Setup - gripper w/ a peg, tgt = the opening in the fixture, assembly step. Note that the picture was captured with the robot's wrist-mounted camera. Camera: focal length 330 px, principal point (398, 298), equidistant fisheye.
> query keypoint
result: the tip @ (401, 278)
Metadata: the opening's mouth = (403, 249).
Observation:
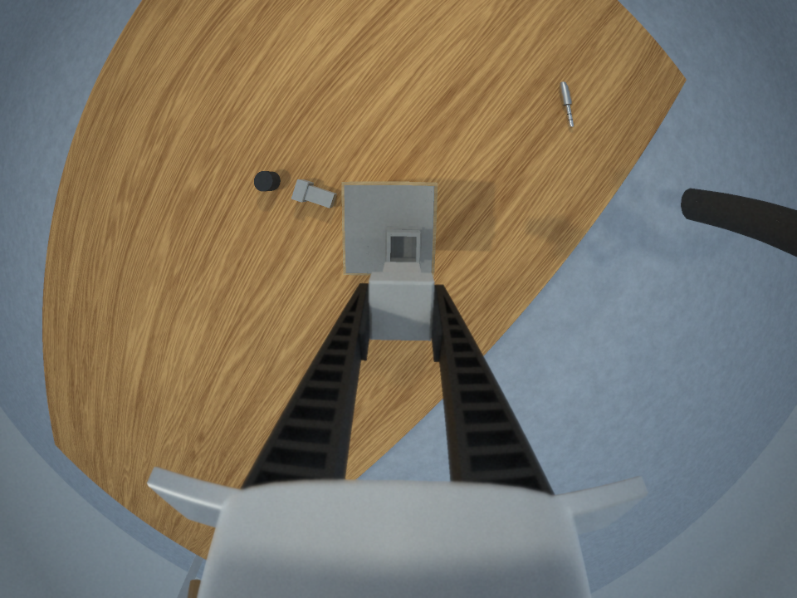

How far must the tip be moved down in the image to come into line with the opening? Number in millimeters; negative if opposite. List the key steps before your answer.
Tip at (401, 278), opening at (403, 249)
Gap along the axis ≈ 84.9 mm
Pushed straight in, it lands at (402, 248)
Its miss has a component of 0.4 px up in the image
Scale that way ≈ 1.27 px/mm
Offset = 0.4 / 1.27 = 0.3 mm
Answer: 0.3
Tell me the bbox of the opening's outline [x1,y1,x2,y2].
[390, 236, 416, 262]
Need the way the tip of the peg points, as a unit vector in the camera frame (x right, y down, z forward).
[0.01, -0.33, 0.94]
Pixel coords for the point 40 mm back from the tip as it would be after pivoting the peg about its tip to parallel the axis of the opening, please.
(401, 305)
